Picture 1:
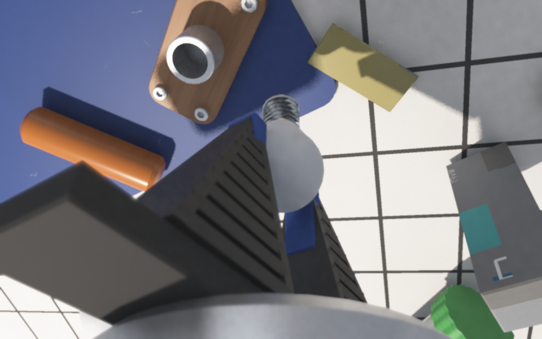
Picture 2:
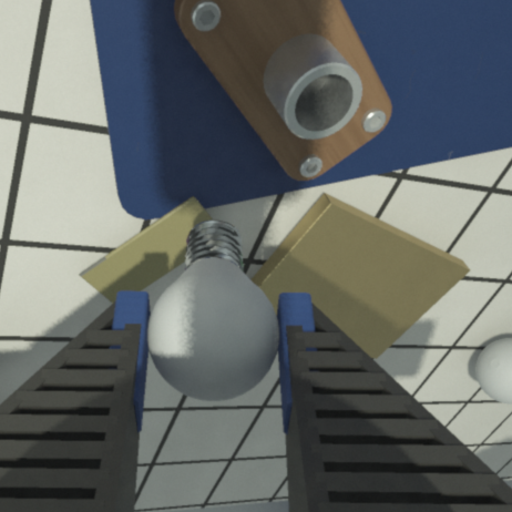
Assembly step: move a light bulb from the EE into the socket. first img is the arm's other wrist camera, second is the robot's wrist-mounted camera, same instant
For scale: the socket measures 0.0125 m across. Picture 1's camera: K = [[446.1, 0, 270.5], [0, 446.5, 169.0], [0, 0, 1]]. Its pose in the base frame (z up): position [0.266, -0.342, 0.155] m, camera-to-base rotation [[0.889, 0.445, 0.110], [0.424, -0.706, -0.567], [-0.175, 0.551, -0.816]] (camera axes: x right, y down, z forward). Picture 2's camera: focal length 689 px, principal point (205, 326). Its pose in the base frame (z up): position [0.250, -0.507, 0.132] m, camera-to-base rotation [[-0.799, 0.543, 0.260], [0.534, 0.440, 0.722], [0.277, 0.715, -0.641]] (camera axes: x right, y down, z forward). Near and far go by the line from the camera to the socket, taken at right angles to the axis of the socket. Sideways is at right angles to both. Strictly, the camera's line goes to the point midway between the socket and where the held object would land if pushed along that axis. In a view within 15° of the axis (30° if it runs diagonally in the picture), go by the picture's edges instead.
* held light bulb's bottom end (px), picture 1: (280, 108)
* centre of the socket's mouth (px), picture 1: (189, 61)
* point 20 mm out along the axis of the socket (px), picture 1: (168, 84)
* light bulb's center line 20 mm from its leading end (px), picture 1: (280, 153)
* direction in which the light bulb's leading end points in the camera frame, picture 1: [0.02, -0.75, 0.66]
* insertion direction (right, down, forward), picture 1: [0.17, -0.55, 0.82]
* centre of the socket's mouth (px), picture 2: (324, 103)
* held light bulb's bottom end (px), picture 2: (214, 240)
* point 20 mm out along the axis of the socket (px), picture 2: (366, 159)
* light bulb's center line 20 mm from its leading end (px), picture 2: (213, 309)
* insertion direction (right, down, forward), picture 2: [-0.28, -0.72, 0.64]
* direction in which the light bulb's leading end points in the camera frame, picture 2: [0.02, -0.75, 0.66]
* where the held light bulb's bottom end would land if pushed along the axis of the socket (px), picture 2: (202, 214)
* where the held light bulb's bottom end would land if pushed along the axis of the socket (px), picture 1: (285, 96)

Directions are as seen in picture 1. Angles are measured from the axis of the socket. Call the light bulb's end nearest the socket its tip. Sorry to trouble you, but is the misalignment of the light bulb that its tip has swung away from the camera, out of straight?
No

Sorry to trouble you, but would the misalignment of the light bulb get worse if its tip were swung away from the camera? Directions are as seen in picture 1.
No

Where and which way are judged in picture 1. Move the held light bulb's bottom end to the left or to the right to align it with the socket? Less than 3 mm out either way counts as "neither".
left

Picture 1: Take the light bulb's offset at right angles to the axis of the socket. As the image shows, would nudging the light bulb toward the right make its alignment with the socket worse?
Yes

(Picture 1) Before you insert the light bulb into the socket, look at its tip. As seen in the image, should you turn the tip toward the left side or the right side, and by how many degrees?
The right side, 15 degrees

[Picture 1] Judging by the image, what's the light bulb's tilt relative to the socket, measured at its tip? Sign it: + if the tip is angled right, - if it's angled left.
-15°
